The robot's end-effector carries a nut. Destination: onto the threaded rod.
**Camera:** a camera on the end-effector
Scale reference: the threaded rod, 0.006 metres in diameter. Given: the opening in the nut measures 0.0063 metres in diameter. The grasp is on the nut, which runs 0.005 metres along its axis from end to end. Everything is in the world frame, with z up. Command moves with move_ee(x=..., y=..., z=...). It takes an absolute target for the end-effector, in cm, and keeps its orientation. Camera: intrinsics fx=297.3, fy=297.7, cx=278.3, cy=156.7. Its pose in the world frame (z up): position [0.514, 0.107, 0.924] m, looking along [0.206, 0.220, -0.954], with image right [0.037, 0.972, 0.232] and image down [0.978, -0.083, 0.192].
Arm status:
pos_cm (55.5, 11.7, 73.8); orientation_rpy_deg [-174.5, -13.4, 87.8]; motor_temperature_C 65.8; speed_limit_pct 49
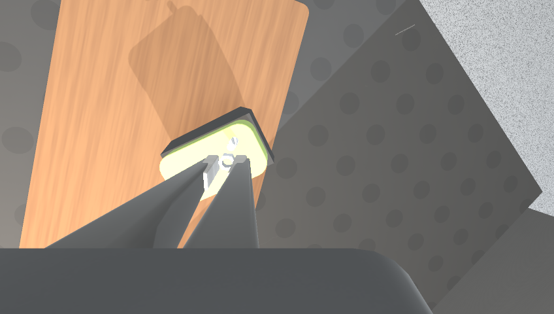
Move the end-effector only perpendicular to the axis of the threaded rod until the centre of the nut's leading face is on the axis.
move_ee(x=55.1, y=11.7, z=73.8)
